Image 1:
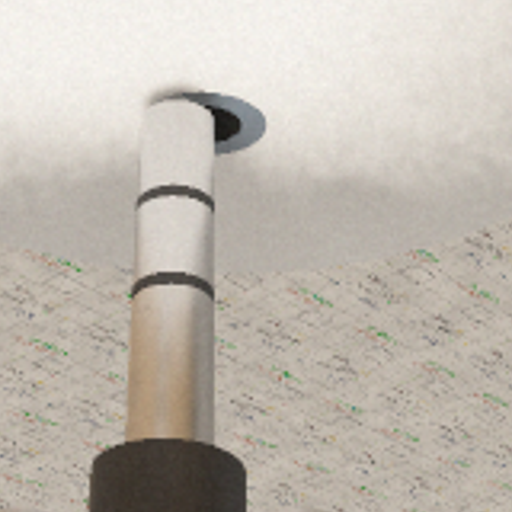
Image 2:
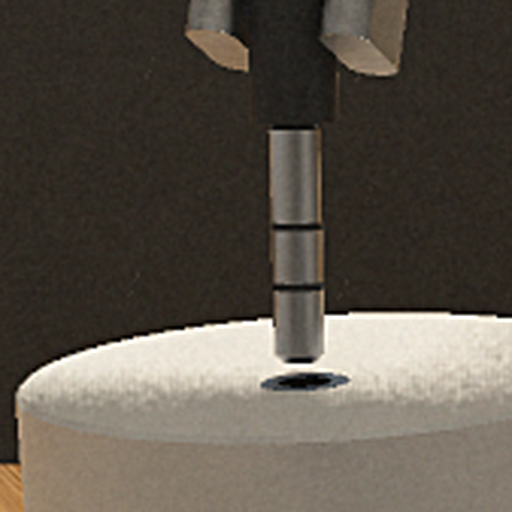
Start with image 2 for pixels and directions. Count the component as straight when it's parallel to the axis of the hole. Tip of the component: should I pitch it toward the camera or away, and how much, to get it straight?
Away, 4.6°
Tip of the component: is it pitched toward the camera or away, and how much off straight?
Toward, 4.6°
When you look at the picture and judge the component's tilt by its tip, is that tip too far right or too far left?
The tip is too far left.
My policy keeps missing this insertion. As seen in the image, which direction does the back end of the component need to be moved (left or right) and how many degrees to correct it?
Left, 2.4 degrees
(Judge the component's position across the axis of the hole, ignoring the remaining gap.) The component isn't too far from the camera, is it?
Yes, it is.
